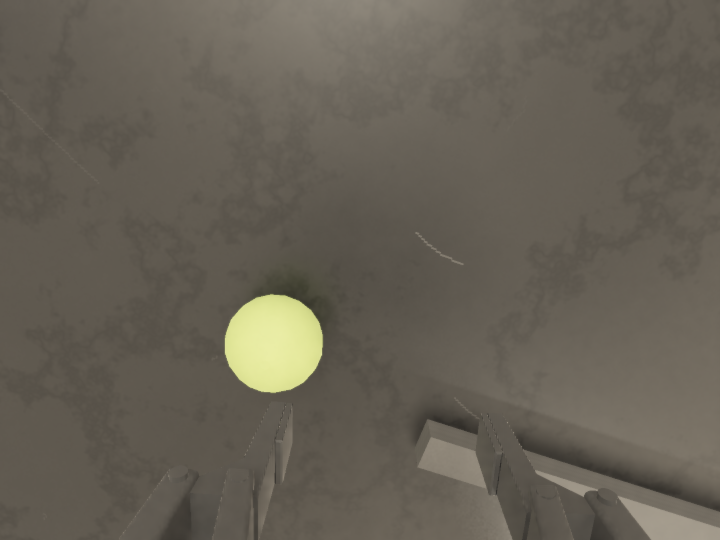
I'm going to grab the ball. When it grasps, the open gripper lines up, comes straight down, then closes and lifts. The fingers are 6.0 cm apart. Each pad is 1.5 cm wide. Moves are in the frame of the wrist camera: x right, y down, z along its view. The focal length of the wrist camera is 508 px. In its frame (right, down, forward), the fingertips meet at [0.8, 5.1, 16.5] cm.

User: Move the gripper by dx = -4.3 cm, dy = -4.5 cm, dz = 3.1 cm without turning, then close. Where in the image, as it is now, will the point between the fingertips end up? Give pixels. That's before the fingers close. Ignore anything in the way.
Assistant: [269, 284]

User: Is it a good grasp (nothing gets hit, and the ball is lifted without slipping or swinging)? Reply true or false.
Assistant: false
